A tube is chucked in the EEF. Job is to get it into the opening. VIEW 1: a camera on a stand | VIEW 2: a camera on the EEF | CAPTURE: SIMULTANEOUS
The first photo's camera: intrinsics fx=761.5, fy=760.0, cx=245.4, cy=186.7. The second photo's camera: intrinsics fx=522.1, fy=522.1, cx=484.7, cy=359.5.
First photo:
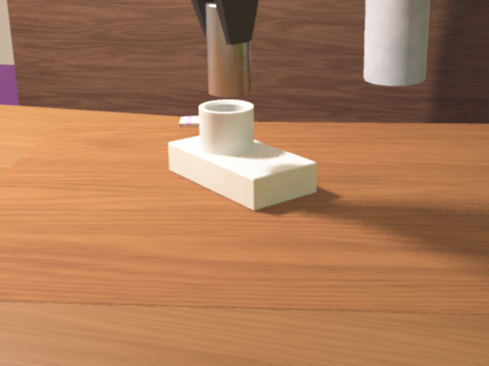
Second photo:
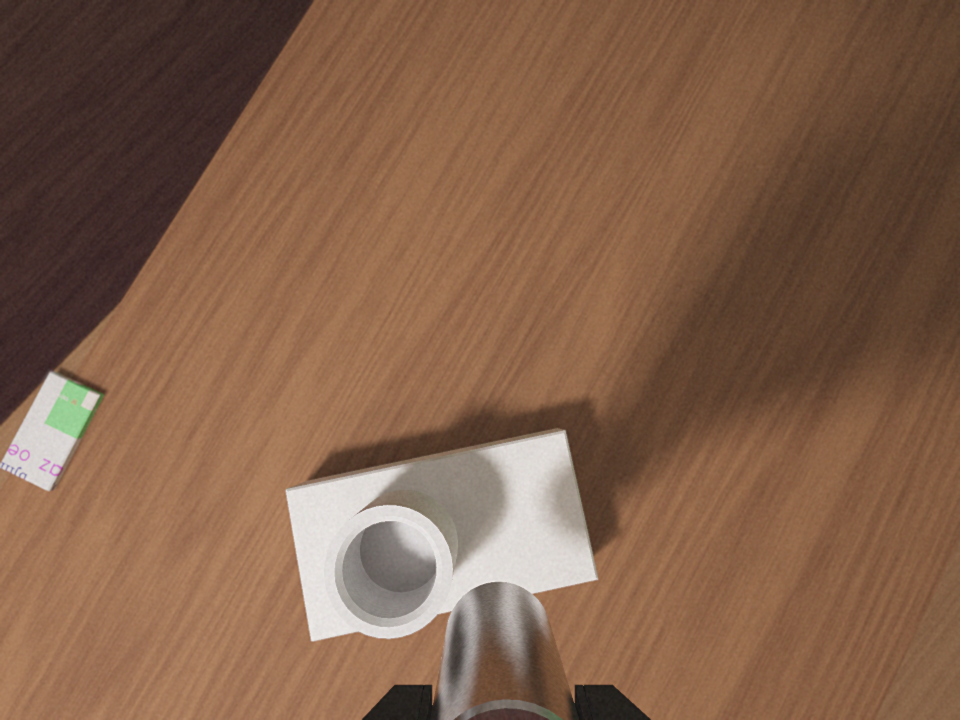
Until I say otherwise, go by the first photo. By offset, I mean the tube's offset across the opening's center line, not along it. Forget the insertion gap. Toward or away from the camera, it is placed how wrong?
Too much toward the camera
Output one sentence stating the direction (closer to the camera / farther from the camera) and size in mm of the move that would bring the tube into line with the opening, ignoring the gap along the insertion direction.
Move it 37.5 mm farther from the camera.
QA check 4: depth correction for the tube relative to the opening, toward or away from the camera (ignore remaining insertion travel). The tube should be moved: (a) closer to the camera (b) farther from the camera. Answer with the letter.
b
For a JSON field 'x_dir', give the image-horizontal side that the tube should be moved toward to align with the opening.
left
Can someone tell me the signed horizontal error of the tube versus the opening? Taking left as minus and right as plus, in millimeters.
+3.0 mm
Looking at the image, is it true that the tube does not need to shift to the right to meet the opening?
Yes
